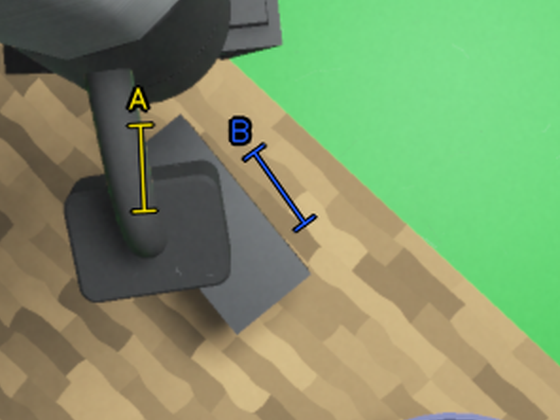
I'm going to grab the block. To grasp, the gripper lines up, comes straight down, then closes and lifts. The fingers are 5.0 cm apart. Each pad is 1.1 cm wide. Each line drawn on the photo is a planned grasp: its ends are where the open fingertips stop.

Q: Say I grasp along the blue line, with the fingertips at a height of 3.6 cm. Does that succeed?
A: No
